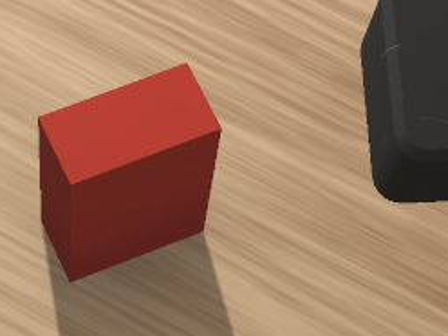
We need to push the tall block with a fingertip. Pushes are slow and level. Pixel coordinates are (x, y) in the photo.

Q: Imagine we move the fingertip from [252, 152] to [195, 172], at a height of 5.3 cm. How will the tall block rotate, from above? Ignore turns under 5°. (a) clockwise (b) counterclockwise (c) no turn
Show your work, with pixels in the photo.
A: In the photo, it goes mostly left.
The center of mass is at [125, 177]. Projected to the push's height, it's at [126, 162].
The push's line passes below the center of mass.
Pushing left, below the center of mass, turns it clockwise.
Answer: a
